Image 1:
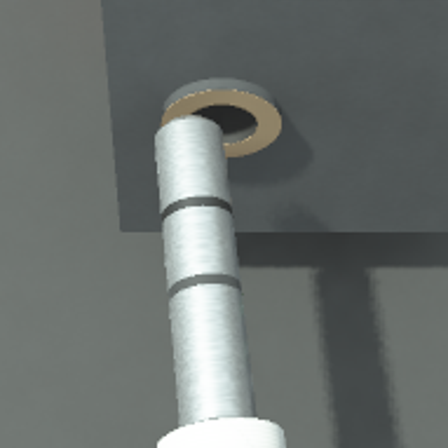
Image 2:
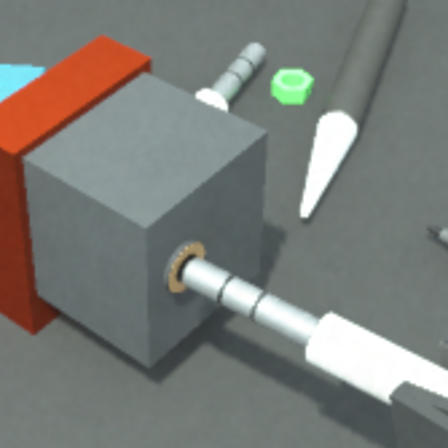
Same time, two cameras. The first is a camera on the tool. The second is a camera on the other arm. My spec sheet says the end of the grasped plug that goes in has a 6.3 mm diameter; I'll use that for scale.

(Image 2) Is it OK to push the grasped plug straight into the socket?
No. Tilt the grasped plug's back end 3 deg toward the bottom of the picture and 6 deg to the near side, pivoting on its tip. Shift the grasped plug 5.0 mm to the far side. Then slide it straight in.
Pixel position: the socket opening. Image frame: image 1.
(221, 124)
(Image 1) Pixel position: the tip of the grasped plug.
(187, 127)
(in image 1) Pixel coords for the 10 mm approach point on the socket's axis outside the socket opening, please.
(221, 214)
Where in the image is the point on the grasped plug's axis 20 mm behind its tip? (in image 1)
(208, 327)
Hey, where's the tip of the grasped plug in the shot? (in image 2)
(187, 269)
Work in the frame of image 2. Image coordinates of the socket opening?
(186, 267)
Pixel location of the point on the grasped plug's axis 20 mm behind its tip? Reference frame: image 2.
(273, 313)
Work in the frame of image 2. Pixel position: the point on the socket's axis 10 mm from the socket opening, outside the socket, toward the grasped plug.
(225, 290)
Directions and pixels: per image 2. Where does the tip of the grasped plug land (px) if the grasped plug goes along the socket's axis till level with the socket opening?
(176, 263)
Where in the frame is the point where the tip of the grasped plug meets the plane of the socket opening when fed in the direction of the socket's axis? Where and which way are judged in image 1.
(188, 102)
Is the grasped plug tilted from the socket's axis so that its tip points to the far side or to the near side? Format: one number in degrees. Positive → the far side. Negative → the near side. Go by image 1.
-3
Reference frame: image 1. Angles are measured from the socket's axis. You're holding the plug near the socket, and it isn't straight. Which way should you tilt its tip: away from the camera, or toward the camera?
away
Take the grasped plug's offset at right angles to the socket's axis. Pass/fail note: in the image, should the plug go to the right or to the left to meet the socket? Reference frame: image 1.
To the right
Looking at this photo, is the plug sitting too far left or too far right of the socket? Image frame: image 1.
It's sitting too far left.
